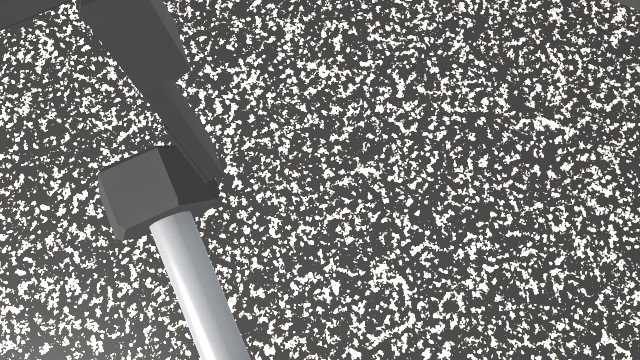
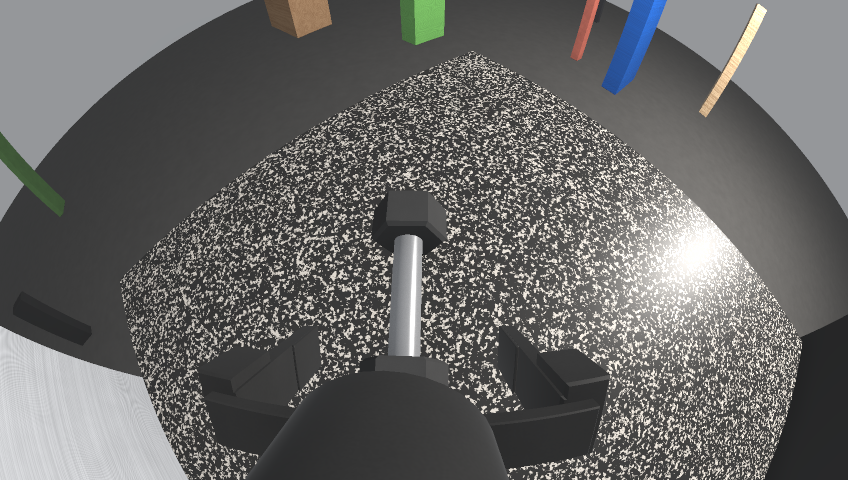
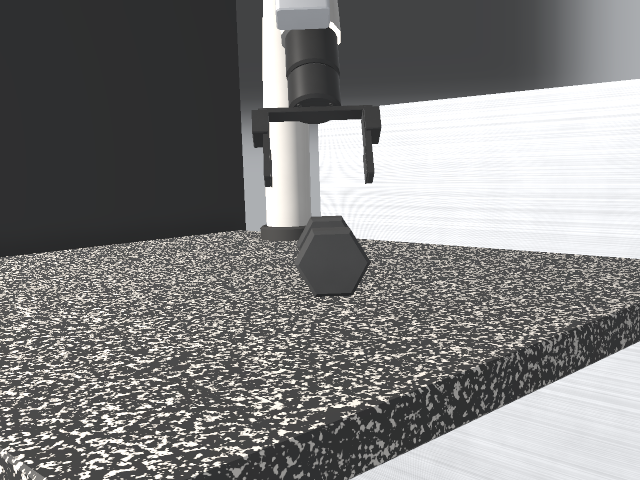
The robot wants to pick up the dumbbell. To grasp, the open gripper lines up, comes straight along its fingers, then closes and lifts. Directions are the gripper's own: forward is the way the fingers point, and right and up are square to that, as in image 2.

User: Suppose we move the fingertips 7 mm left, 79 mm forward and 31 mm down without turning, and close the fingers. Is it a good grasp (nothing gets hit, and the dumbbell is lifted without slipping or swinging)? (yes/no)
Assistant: no

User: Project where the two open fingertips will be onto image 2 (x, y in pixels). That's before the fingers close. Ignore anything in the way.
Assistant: (345, 347) and (465, 348)

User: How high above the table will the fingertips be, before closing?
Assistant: 13 mm
